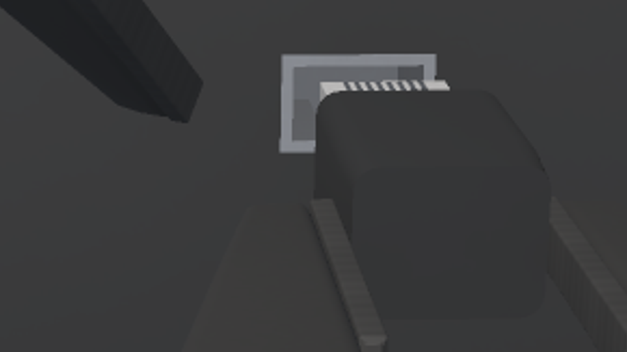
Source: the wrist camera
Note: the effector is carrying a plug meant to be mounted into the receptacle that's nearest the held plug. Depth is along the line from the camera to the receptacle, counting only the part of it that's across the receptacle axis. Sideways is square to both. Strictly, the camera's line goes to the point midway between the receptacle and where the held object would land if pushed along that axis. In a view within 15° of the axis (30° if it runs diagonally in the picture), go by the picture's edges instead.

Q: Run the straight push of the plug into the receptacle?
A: Not yet. Move the plug 1 mm to the left and 1 mm toward the viewer. Then guide it straight in.
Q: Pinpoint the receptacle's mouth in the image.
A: (357, 103)
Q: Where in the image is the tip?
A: (380, 114)
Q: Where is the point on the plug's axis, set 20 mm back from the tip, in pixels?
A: (414, 178)
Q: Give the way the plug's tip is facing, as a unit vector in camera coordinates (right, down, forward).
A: [-0.02, -0.29, 0.96]
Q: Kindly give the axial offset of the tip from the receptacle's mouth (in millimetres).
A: 2
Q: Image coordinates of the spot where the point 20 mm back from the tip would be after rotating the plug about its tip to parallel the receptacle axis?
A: (414, 178)
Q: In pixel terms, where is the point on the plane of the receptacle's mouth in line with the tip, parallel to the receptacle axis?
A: (377, 108)
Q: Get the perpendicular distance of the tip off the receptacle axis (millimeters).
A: 2
